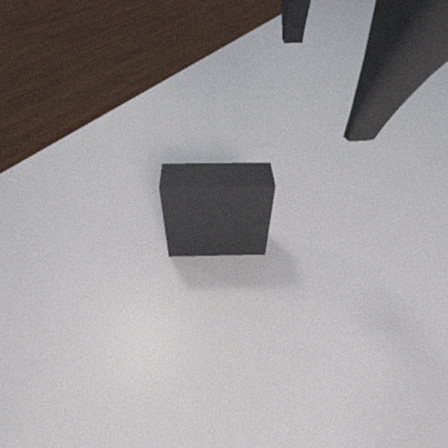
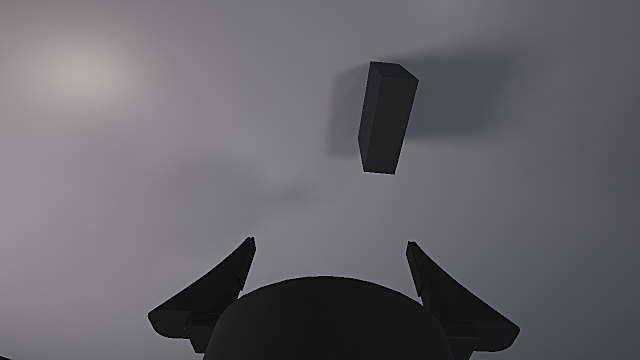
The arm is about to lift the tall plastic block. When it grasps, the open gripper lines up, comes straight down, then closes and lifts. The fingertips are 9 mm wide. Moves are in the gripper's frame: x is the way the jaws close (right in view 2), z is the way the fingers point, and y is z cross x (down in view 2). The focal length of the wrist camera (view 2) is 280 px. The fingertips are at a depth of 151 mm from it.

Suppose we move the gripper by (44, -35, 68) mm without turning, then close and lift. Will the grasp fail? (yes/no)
yes

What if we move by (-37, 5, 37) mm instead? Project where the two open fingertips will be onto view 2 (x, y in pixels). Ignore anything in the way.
(214, 209) and (336, 211)

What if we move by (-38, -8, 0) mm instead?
(182, 229) and (335, 233)
